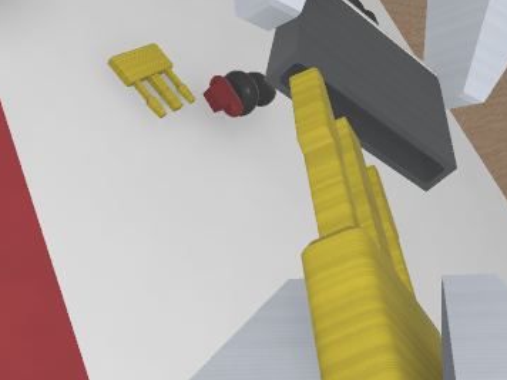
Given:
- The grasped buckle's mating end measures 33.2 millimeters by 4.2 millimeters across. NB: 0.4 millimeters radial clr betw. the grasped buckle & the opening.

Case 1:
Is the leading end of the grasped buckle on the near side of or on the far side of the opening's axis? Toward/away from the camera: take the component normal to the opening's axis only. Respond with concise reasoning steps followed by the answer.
Leading end at [338, 131], opening at [366, 127]
Gap along the axis ≈ 4.2 mm
Pushed straight in, it lands at [339, 114]
Its miss has a component of 13.5 px to the near side
Scale that way ≈ 4.74 px/mm
Offset = 13.5 / 4.74 = 2.8 mm
So: near side
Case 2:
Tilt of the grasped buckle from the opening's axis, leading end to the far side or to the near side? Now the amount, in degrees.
near side, 10°
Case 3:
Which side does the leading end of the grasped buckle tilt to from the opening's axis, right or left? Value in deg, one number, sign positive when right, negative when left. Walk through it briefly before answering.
Leading end at [338, 131]
30 mm back along its center line: [386, 319]
If it were straight, that would be at [332, 304]
The difference has a component of 54.7 px right
At about 8.57 px/mm, that's 54.7 / 8.57 = 6.4 mm
Its tail end leans asin(6.4 / 30) = 12° that way, so its leading end points left
So: -12
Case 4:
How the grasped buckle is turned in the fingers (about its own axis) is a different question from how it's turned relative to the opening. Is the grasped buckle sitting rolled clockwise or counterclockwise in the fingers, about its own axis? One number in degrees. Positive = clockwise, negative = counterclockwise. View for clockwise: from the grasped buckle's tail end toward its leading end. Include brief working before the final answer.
Across its leading end, its midline runs from [326, 136] to [351, 126]
Square in the fingers, that would run from [325, 134] to [352, 128]
So it's rolled about 15° counterclockwise
So: -15
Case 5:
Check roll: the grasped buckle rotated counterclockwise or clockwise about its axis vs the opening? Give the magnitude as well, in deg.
clockwise, 27°
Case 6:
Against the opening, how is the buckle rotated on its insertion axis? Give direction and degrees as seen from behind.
Clockwise 27°
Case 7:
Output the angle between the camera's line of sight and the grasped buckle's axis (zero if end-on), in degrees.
51°
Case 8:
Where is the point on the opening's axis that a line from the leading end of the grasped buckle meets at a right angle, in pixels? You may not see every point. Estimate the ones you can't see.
[367, 144]
